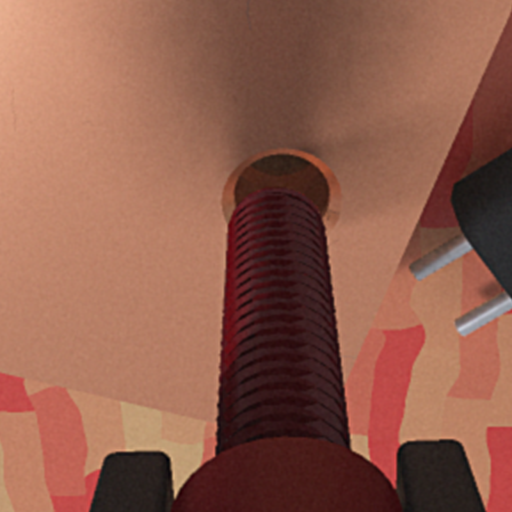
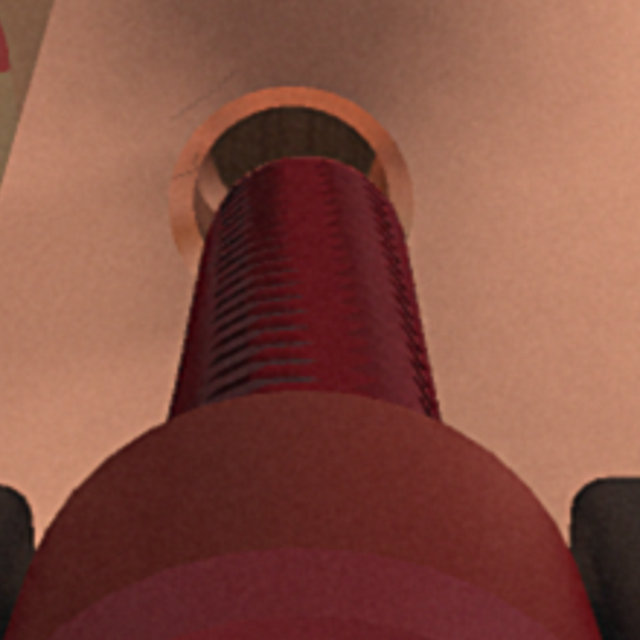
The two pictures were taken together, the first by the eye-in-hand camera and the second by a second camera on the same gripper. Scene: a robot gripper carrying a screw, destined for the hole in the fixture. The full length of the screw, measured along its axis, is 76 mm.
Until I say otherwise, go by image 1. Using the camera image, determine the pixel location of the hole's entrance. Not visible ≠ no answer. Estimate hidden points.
[282, 202]
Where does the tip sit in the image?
[276, 227]
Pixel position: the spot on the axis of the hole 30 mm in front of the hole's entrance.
[286, 307]
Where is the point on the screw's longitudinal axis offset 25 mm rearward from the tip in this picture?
[279, 322]
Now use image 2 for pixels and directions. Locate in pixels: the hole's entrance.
[291, 208]
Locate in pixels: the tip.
[304, 249]
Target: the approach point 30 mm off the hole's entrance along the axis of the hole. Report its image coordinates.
[288, 328]
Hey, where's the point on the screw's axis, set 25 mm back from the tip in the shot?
[304, 362]
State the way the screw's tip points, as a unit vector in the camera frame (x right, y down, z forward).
[0.00, -0.35, 0.94]
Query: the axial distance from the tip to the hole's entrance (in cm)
0.94
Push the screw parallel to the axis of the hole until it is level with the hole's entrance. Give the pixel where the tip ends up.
[304, 217]
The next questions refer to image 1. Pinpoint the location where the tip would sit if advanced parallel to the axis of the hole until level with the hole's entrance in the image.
[275, 198]
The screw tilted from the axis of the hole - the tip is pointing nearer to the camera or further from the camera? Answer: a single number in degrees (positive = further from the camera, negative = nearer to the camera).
0.0
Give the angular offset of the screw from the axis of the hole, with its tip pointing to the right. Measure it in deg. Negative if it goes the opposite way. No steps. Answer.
-0.2
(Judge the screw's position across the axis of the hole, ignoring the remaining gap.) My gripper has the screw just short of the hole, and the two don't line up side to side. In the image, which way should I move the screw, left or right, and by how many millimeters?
Right, 1.1 mm
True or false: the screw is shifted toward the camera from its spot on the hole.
True
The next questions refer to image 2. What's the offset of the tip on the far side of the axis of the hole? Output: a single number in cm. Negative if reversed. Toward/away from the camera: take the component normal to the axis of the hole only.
+0.08
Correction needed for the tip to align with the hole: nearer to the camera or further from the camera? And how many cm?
0.08 cm nearer
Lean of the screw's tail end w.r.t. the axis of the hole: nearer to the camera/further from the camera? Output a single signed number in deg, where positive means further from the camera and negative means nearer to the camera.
0.0
